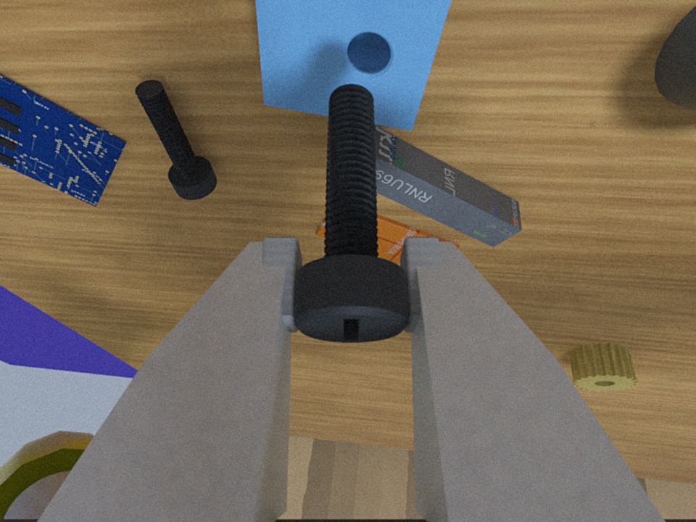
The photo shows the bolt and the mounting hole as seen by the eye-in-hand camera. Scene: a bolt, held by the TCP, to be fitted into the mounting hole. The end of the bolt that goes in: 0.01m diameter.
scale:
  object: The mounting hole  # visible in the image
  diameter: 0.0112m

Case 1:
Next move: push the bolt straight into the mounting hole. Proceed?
No. Swing the bolt's rear end 7.7° left and 5.8° closer to the camera, pivoting on its tip. Shift the bolt 2.2 mm right and 3.4 mm farther from the camera. Then guide it straight in.
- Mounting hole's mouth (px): [368, 55]
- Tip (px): [351, 100]
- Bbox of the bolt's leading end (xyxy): [329, 83, 373, 116]
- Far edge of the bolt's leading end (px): [348, 116]
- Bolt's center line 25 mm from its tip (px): [351, 197]
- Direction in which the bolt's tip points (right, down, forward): [0.00, -0.91, 0.42]
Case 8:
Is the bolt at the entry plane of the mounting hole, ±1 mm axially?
No
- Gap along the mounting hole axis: 22.7 mm
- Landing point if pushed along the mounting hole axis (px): [362, 41]
